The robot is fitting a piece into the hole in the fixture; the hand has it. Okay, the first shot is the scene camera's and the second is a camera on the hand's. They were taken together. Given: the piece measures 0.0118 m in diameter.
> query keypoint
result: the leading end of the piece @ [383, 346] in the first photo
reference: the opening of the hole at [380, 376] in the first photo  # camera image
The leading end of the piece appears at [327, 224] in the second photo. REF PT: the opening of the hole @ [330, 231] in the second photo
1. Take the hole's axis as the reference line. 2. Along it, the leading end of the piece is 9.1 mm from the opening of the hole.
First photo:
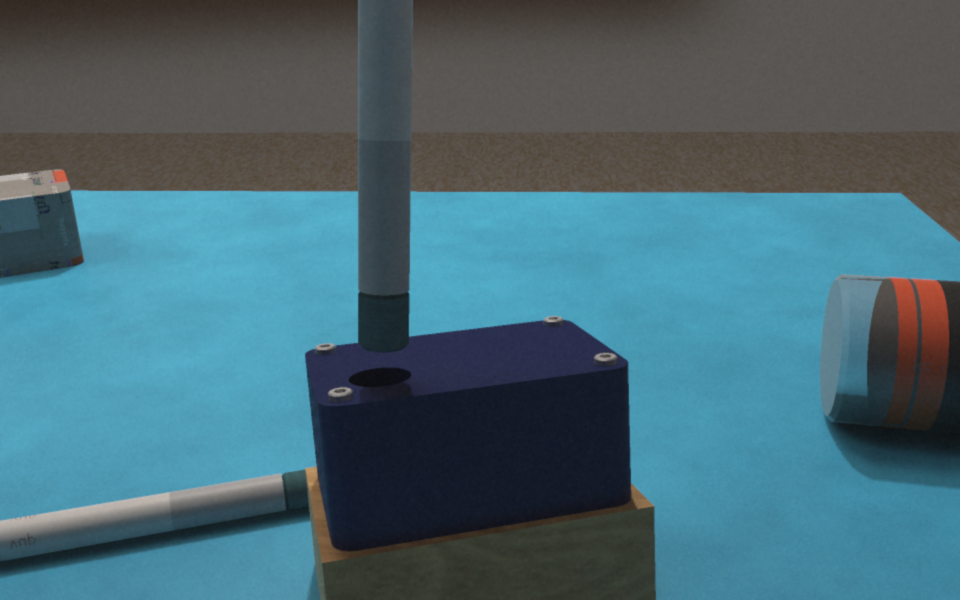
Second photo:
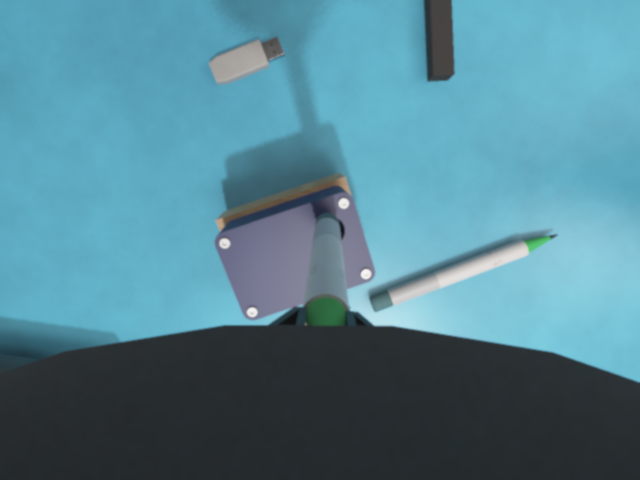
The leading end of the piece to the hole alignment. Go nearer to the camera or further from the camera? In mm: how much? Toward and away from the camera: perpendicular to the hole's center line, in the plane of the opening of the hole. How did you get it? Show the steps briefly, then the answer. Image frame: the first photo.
The first photo: leading end at [383, 346], hole at [380, 376]
The second photo: leading end at [327, 224], hole at [330, 231]
Let g be the gap along the axis, d the offset away from the first photo's camera, and s the offset to the right in the first photo
s ≈ 1.4 mm
In the first photo it looks 6.9 mm out along the axis: 0.95 g + 0.3 d = 6.9
In the second photo it looks -3.8 mm out along the axis: 0.23 g + 0.95 d - 0.21 s = -3.8
Solving: g = 9.1 mm, d = -5.9 mm
=> 5.9 mm further
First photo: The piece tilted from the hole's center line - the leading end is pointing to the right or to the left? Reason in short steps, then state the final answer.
Leading end at [383, 346]
50 mm back along its center line: [384, 130]
If it were straight, that would be at [365, 130]
The difference has a component of 19.6 px to the right
At about 4.52 px/mm, that's 19.6 / 4.52 = 4.3 mm
Its rear end leans asin(4.3 / 50) = 5° that way, so its leading end points to the left
=> Left
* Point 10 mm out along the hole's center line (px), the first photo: [376, 337]
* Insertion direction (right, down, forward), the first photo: [0.06, 0.97, 0.23]
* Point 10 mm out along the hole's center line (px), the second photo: [332, 235]
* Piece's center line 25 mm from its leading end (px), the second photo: [327, 235]
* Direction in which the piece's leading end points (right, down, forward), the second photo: [0.01, -0.24, 0.97]
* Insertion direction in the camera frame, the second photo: [-0.08, -0.24, 0.97]
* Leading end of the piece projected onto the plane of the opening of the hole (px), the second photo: [325, 220]
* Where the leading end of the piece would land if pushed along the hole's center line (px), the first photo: [386, 383]
